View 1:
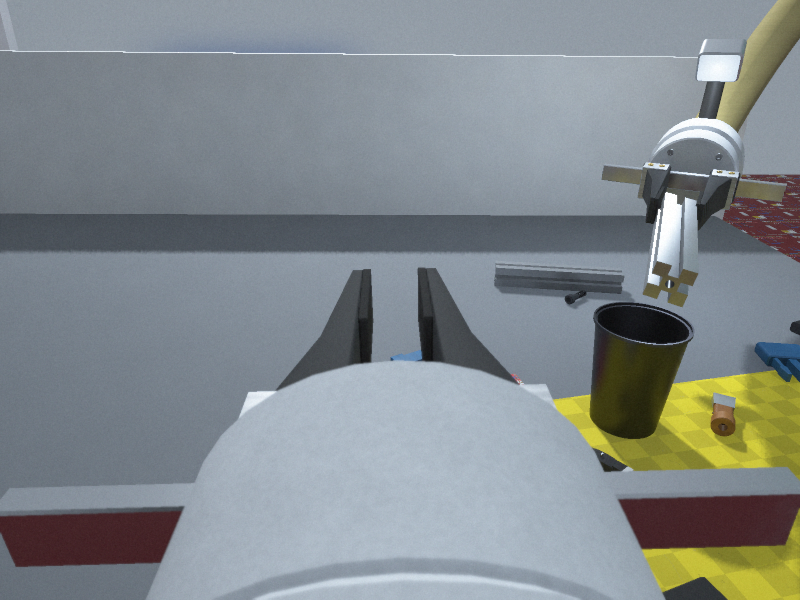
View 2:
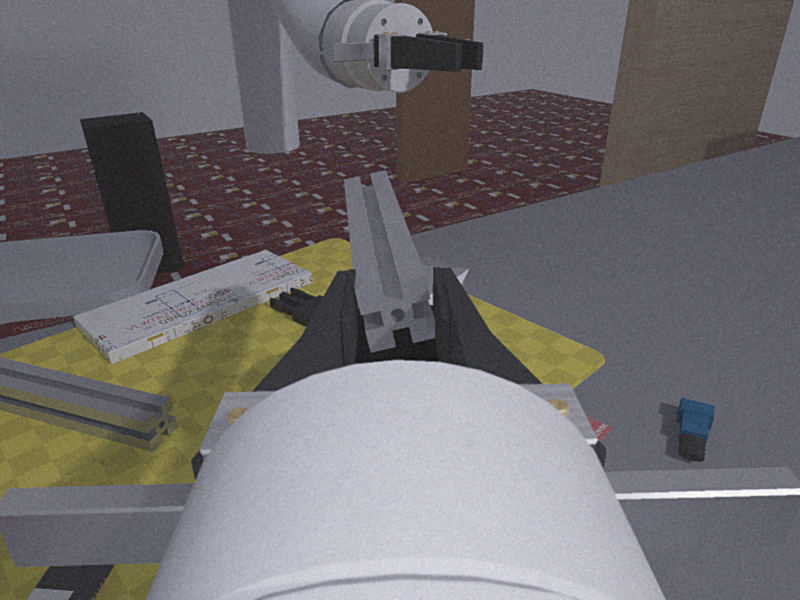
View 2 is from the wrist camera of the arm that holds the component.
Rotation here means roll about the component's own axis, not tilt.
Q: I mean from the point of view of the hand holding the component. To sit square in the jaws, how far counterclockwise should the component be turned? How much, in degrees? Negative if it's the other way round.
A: -10
